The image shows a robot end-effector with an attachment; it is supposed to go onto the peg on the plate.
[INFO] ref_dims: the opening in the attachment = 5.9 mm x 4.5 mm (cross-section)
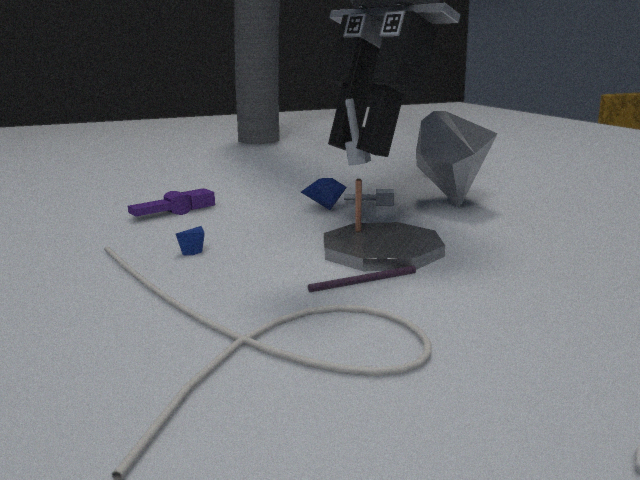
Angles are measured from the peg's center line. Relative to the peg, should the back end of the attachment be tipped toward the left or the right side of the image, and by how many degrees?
Toward the right side, 10 degrees
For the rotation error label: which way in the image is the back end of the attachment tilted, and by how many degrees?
Left, 10°
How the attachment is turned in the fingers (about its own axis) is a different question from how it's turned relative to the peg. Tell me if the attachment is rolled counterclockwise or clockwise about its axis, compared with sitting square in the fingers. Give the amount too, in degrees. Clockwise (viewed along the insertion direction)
25° counterclockwise
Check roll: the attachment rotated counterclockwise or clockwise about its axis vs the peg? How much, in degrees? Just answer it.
0°
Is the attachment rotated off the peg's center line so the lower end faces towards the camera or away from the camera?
Towards
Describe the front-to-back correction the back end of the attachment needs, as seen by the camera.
Leaning toward the camera
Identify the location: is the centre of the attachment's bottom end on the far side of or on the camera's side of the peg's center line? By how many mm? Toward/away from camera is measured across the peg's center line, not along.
Unclear from this view: probably between 12.0 mm to the camera's side and 2.0 mm to the far side. A closer look or another angle would help.
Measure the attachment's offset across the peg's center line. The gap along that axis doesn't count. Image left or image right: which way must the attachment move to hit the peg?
Image left
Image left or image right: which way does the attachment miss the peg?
Image right
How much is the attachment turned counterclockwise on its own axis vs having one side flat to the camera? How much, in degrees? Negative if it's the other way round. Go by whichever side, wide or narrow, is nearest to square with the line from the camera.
-19
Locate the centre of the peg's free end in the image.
(358, 178)
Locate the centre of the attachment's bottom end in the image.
(360, 163)
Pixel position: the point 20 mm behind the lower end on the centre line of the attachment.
(355, 134)
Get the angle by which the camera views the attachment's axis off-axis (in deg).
85
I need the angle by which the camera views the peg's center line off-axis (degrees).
78
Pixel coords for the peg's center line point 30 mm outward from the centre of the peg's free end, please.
(358, 136)
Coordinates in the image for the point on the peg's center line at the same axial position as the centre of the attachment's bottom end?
(358, 163)
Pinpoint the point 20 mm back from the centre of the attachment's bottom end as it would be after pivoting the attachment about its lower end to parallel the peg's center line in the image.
(360, 134)
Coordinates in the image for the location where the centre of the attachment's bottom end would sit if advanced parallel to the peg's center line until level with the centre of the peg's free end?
(360, 179)
